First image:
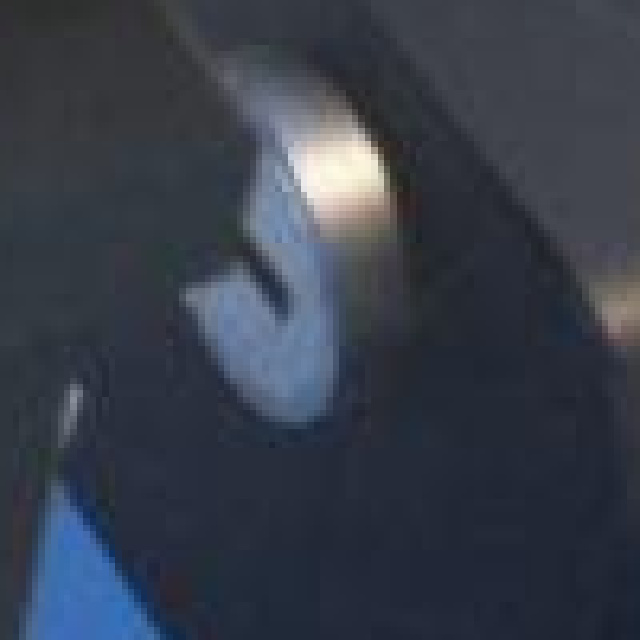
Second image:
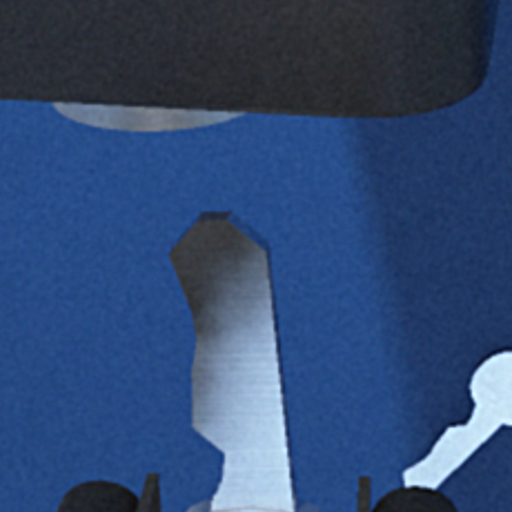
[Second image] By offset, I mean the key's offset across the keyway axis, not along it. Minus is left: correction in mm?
-3.8 mm

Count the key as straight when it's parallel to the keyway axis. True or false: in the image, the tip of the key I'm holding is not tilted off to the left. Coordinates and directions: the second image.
False
